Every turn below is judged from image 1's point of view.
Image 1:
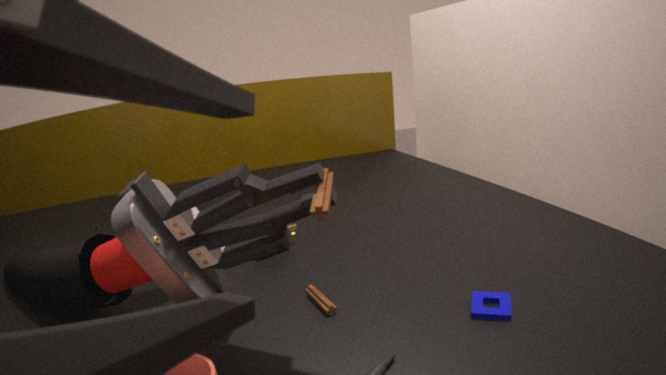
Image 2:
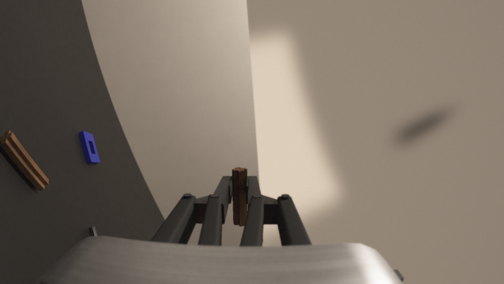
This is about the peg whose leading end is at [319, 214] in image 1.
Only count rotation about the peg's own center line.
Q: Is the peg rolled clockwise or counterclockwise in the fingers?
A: clockwise
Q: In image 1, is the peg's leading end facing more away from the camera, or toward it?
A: toward
